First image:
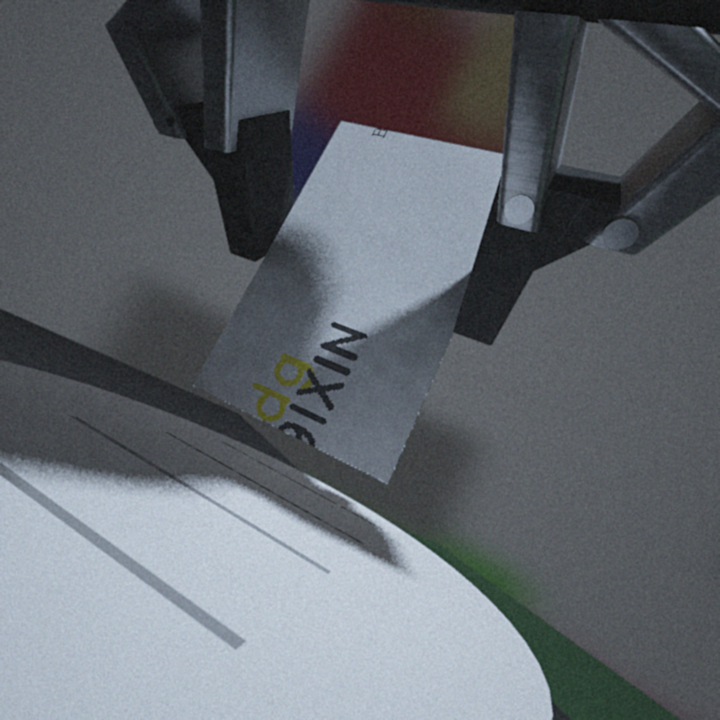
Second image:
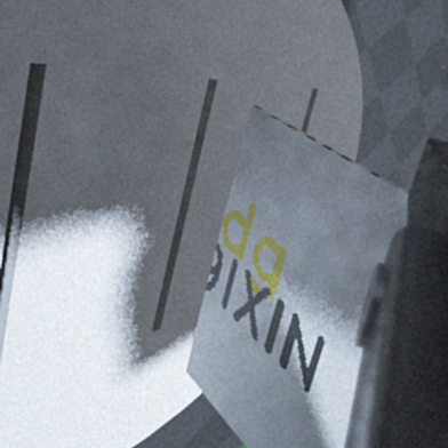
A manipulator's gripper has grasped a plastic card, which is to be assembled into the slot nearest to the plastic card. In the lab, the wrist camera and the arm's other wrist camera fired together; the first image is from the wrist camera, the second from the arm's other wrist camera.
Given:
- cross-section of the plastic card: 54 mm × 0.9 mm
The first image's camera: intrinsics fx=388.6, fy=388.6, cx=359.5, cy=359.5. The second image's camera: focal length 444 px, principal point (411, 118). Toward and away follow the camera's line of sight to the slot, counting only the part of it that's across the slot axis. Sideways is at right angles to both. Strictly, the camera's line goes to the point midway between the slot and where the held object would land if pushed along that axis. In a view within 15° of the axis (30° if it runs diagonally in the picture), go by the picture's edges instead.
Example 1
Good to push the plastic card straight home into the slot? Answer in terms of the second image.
Yes. It's lined up and straight, so guide it straight in.
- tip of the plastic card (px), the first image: (281, 430)
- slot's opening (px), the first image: (255, 482)
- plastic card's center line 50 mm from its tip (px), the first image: (372, 250)
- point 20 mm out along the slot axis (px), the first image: (296, 402)
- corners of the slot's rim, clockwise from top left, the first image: (165, 432), (170, 433), (362, 542), (360, 543)
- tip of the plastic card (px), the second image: (218, 245)
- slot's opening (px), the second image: (182, 212)
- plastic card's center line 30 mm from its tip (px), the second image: (332, 348)
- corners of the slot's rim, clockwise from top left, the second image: (208, 81), (217, 82), (160, 326), (151, 330)
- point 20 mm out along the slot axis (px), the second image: (242, 266)
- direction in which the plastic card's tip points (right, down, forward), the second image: [-0.78, -0.36, 0.51]
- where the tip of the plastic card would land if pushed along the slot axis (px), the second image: (181, 212)
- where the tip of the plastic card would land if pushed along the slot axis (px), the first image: (255, 482)
